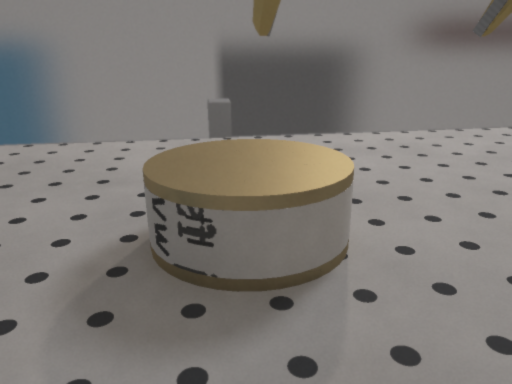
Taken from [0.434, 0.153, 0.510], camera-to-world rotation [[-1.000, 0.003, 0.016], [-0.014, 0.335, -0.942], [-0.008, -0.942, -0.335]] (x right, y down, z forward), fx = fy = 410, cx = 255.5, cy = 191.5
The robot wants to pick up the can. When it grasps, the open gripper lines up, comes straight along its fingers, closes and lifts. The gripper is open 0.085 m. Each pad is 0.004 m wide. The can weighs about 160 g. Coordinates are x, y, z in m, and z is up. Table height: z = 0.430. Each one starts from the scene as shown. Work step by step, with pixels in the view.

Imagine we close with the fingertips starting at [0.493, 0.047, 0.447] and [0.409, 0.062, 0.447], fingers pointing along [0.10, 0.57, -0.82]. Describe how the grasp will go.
Open fingertips: [66, 270] and [360, 298]
Their height above the table: 0.017 m
Way in: clear.
Between the pads: nothing. They close 0.007 m to the side of it.
Answer: The fingers miss it, and close on air.

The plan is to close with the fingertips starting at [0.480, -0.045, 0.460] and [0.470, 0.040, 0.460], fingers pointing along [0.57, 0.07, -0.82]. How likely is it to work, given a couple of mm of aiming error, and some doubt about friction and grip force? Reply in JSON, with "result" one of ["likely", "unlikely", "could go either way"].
Open fingertips: [170, 152] and [145, 220]
Their height above the table: 0.030 m
Way in: clear.
The fingers overlap it by 0.007 m from their tips.
They meet a corner or a slope.
That's too steep for friction to hold.
Answer: {"result": "unlikely"}
